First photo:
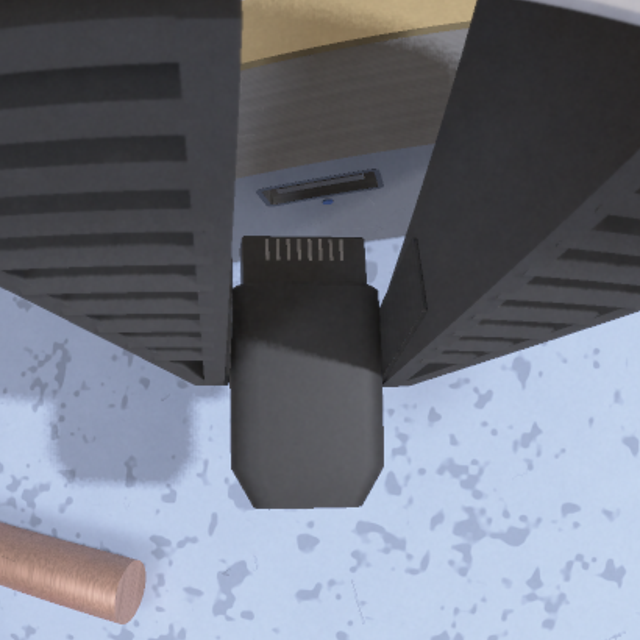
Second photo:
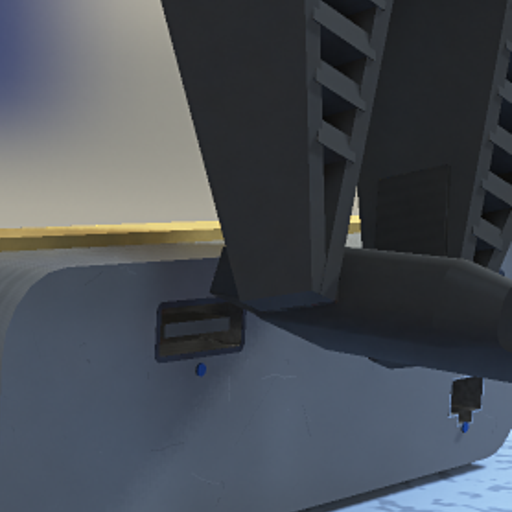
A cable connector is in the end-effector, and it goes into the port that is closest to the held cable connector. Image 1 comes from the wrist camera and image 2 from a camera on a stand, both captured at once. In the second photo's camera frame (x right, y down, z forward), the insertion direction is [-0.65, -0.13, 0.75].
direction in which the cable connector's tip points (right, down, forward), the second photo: [-0.59, -0.13, 0.80]
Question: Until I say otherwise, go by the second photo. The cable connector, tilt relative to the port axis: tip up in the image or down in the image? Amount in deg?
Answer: up, 1 deg
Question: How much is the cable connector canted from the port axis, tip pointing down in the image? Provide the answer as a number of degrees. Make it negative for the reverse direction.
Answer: -1
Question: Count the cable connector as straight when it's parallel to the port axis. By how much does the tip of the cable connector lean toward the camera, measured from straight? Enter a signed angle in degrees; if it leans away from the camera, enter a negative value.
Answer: -4°
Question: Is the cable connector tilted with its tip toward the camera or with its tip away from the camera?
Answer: It's tilted 4° with its tip away from the camera.
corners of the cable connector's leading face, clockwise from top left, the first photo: [241, 235], [364, 237], [355, 249], [239, 248]
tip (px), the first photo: [301, 242]
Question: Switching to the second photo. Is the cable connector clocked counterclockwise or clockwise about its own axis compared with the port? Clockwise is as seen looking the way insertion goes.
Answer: clockwise
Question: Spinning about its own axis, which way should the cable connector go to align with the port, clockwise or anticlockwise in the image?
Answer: It should go anticlockwise.
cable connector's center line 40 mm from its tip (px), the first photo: [307, 495]
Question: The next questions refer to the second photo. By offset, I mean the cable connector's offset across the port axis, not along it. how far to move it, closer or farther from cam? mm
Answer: farther, 4 mm
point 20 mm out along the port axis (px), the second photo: [316, 346]
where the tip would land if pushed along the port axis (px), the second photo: [190, 281]
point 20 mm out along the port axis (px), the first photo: [335, 298]
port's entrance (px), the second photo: [202, 327]
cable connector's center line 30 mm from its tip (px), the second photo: [446, 317]
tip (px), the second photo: [256, 289]
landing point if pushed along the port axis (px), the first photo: [292, 175]
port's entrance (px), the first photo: [320, 188]
